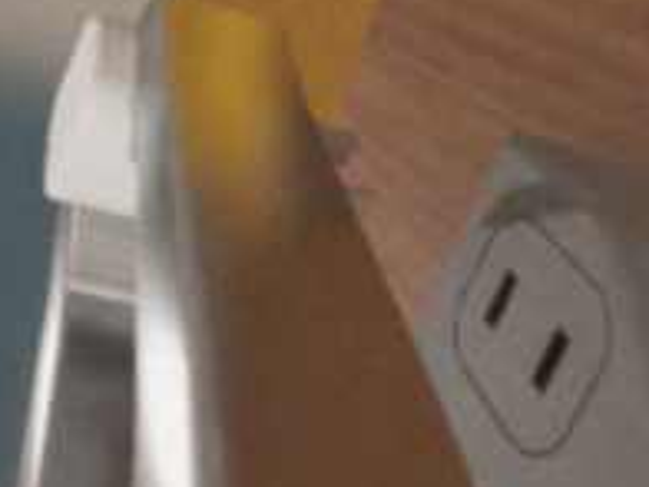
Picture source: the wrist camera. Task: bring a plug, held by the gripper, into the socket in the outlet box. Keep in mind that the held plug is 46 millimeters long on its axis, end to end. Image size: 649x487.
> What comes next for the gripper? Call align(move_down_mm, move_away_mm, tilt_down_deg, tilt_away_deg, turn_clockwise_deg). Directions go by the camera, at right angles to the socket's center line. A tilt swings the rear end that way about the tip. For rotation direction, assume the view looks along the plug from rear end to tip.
align(13.7, -33.6, 0, 0, -20)

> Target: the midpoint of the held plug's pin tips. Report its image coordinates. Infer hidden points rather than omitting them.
(358, 179)

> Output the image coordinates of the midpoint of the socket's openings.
(524, 328)

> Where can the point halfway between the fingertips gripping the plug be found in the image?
(166, 118)

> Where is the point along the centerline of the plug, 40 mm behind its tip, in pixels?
(112, 113)

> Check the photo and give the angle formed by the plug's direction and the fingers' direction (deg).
90°

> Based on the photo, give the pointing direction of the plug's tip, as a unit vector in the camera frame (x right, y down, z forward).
[0.93, 0.27, 0.25]

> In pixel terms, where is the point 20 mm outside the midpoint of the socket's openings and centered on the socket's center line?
(379, 293)

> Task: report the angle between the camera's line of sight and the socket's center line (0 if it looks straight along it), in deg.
54°

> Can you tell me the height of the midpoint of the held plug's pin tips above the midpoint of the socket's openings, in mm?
9.6 mm

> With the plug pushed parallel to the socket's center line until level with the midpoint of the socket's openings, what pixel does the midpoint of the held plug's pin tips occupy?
(413, 194)

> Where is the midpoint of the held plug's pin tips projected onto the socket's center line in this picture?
(456, 311)
